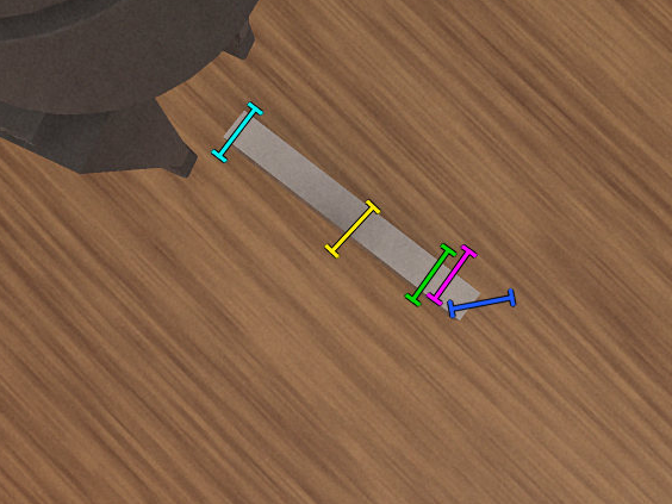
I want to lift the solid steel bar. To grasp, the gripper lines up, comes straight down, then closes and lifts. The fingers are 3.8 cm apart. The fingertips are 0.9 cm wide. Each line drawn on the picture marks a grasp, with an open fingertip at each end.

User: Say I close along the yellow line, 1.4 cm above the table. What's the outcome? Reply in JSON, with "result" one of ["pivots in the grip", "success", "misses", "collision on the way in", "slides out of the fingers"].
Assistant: {"result": "success"}
